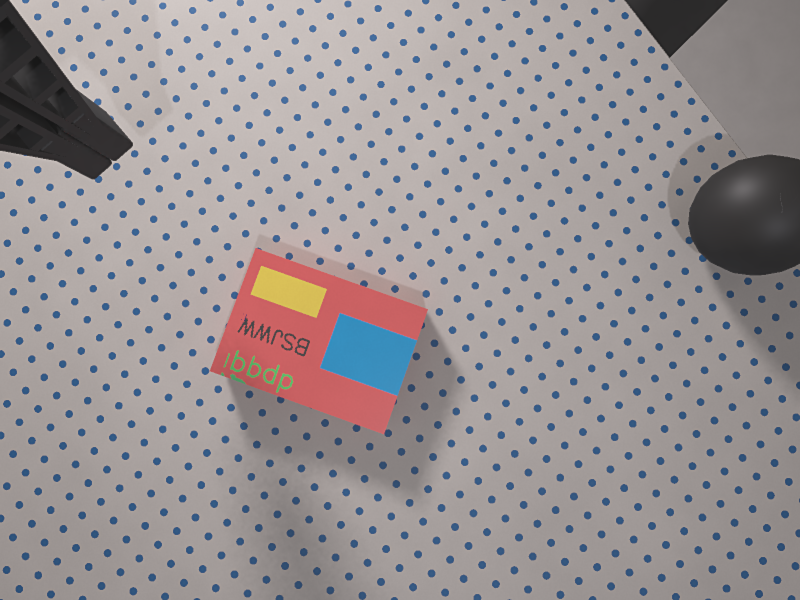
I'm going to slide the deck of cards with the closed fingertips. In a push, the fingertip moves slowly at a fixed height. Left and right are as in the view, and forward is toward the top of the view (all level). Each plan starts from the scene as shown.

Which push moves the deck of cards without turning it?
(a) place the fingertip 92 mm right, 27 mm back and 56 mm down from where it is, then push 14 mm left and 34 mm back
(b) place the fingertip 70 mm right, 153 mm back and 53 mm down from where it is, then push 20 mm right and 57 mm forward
(a)
